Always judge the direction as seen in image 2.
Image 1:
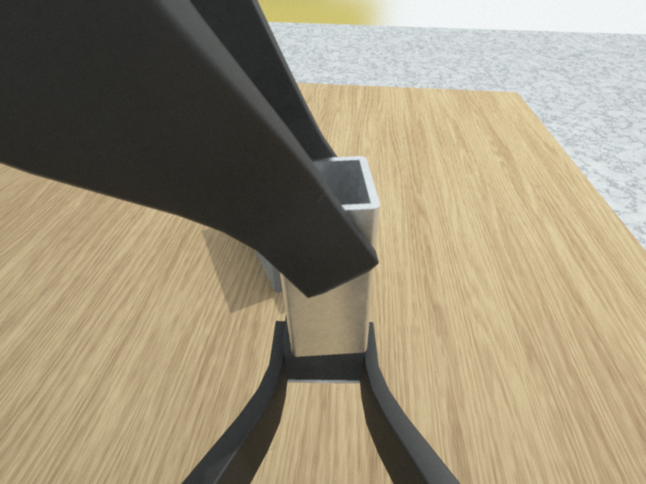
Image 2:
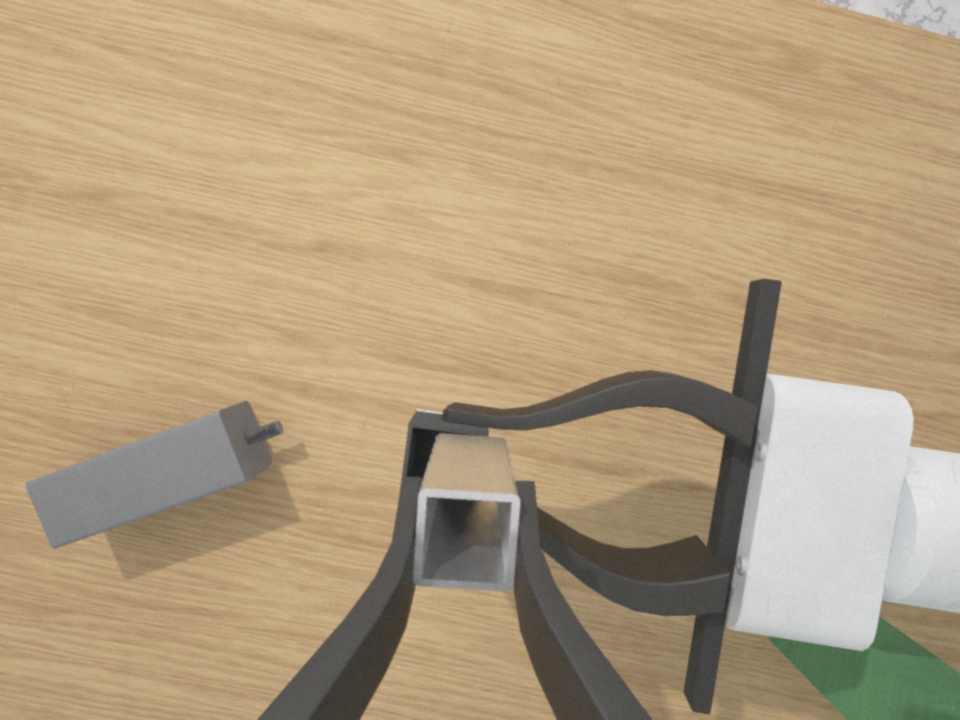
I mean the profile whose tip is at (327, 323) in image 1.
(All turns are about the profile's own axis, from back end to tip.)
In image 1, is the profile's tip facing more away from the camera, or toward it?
away

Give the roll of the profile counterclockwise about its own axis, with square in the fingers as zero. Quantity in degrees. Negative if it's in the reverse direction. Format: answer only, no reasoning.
-2
